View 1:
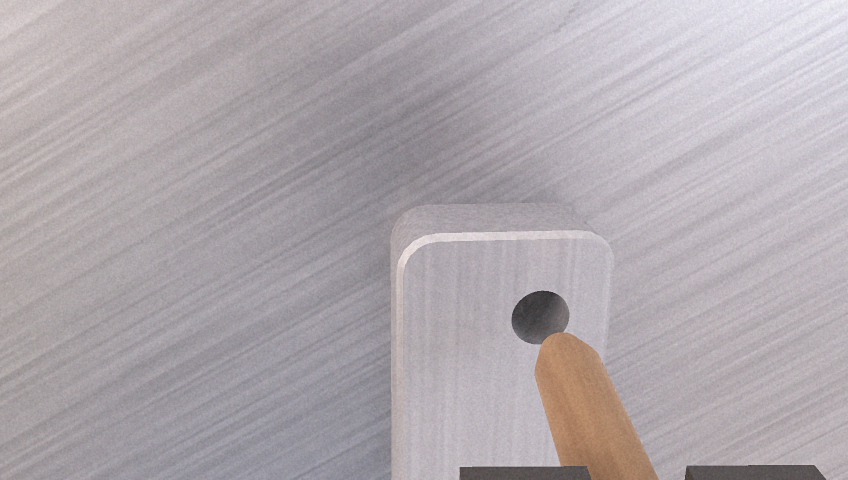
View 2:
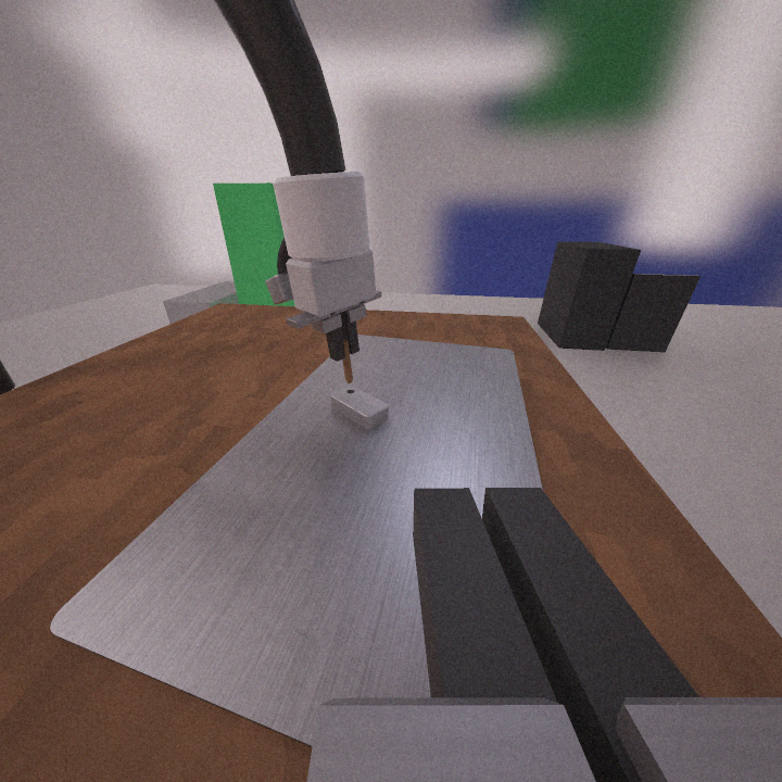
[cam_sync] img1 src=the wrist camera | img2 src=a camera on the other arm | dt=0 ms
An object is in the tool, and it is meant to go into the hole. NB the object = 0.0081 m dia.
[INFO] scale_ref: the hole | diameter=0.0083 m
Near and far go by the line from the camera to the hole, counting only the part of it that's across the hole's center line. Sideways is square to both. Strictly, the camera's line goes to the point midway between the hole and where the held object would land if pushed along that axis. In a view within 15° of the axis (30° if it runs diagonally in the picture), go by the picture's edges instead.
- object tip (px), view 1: [561, 351]
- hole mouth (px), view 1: [540, 317]
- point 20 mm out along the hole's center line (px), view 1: [584, 392]
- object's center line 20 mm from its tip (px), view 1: [597, 446]
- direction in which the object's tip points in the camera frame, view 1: [0.00, -0.32, 0.95]
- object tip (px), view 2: [349, 382]
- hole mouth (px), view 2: [350, 391]
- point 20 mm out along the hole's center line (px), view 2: [349, 374]
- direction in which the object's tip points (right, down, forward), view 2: [0.07, 0.84, 0.54]
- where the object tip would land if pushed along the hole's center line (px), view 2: [350, 391]
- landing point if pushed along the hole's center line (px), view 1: [538, 313]

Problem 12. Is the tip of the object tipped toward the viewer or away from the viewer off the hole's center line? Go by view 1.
away

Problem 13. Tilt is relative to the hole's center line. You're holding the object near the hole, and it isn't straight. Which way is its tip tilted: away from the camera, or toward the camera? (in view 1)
away

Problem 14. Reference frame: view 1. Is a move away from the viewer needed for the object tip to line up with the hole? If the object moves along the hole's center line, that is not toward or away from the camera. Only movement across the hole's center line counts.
yes

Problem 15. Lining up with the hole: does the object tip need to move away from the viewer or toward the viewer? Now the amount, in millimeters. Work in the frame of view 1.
away, 0.7 mm

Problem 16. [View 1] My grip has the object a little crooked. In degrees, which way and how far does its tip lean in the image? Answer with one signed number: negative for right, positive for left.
-5°

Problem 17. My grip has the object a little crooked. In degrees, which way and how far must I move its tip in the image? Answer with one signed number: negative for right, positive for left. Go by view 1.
5°
